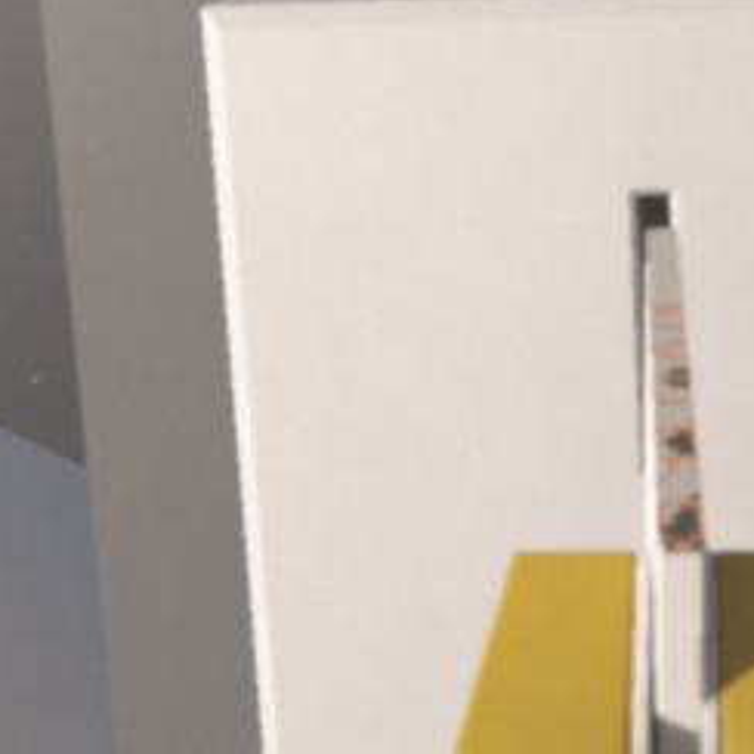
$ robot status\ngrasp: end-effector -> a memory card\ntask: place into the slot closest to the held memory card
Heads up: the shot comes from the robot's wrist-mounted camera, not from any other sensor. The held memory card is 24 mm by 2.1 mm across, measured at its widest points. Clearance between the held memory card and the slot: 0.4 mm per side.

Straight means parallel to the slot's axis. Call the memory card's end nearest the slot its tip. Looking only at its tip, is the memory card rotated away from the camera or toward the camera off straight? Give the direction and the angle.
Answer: Toward the camera, 8°
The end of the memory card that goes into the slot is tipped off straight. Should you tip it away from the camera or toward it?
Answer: away
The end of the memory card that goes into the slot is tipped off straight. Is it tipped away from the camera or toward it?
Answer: toward
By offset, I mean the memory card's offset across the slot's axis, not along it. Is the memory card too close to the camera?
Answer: Yes.
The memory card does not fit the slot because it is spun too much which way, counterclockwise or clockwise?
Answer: clockwise
